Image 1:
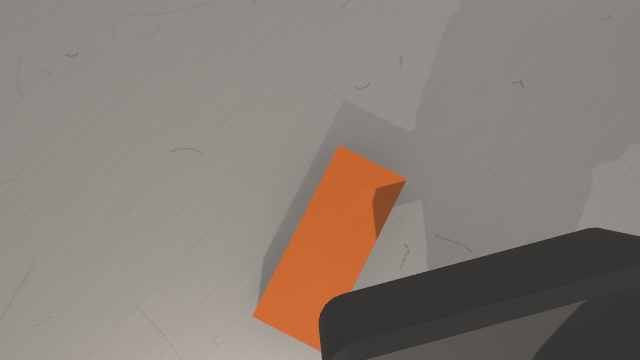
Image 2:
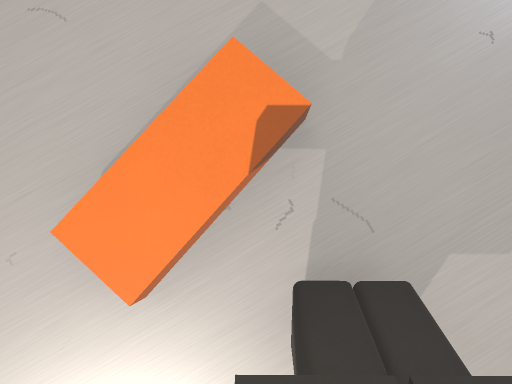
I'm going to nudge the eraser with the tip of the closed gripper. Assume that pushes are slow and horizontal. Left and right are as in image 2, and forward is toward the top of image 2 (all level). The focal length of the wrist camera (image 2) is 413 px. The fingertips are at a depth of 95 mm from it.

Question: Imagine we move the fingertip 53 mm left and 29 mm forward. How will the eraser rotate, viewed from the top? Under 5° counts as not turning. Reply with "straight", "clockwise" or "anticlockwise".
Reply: clockwise
